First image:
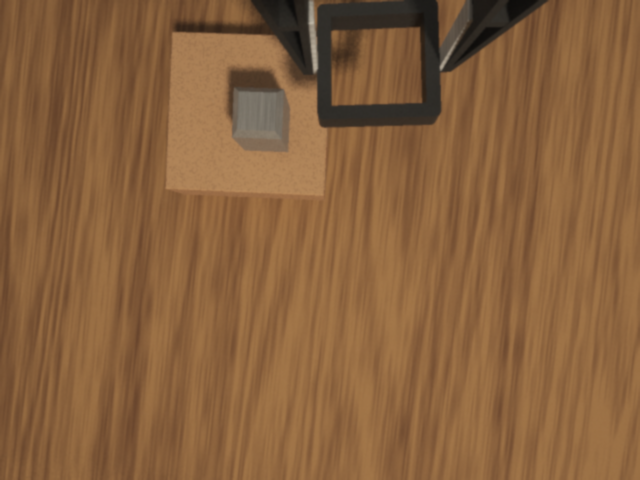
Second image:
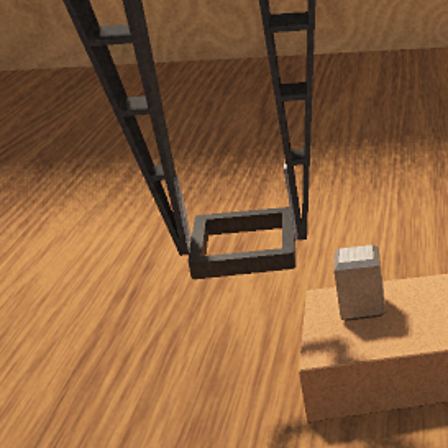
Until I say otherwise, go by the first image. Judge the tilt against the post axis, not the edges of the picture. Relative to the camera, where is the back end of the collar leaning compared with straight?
Away from the camera
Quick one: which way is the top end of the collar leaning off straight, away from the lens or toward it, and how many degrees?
Away from the lens, 5.9°
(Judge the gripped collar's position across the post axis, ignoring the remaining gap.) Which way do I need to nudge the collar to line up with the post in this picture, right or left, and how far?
Left, 36.4 mm
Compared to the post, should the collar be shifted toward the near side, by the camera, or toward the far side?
Toward the near side, 3.3 mm.
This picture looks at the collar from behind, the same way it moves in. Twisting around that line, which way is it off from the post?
Counterclockwise.
